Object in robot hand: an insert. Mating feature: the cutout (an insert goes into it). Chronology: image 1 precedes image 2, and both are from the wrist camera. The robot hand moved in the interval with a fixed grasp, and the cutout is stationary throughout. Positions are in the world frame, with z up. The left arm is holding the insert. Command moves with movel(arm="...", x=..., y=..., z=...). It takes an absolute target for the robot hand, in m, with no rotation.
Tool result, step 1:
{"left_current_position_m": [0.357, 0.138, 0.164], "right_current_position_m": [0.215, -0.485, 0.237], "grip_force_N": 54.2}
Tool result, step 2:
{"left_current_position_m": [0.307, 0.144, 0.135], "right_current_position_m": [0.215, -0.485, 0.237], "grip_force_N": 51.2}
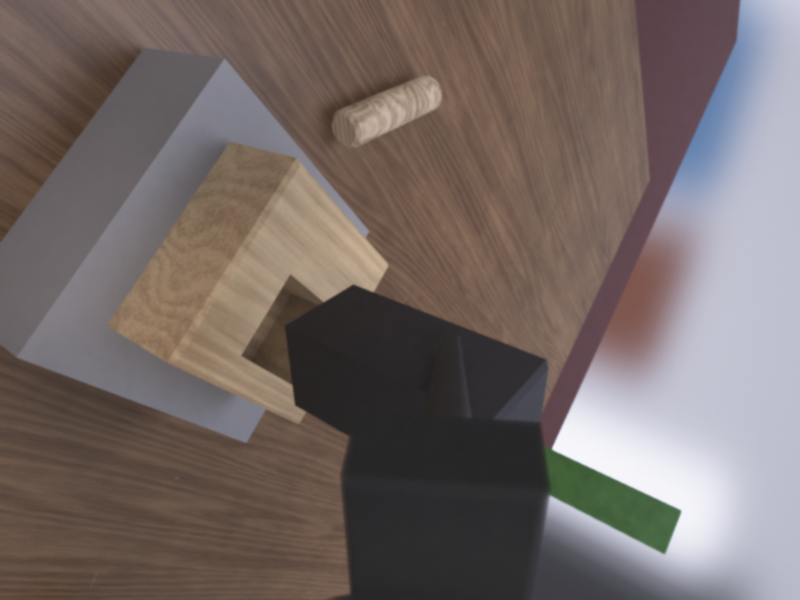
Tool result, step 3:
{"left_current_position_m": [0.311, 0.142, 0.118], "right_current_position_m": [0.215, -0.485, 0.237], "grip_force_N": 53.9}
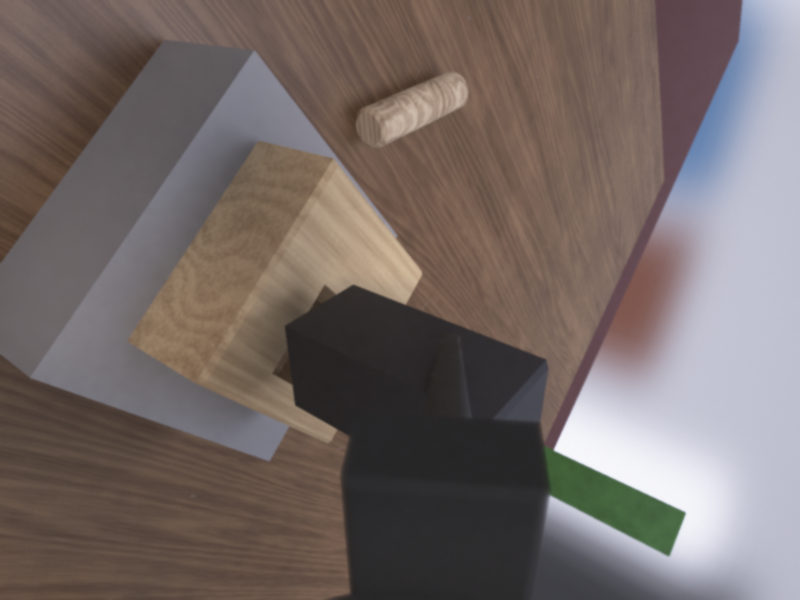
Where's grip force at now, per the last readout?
53.9 N

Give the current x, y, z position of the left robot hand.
[0.311, 0.142, 0.118]

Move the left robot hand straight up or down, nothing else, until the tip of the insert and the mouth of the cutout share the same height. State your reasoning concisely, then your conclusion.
Now at [0.311, 0.142, 0.118]
Move by [0.000, 0.000, -0.009]
x: 0.311 + 0.000 = 0.311
y: 0.142 + 0.000 = 0.142
z: 0.118 - 0.009 = 0.109
=> movel(arm="left", x=0.311, y=0.142, z=0.109)
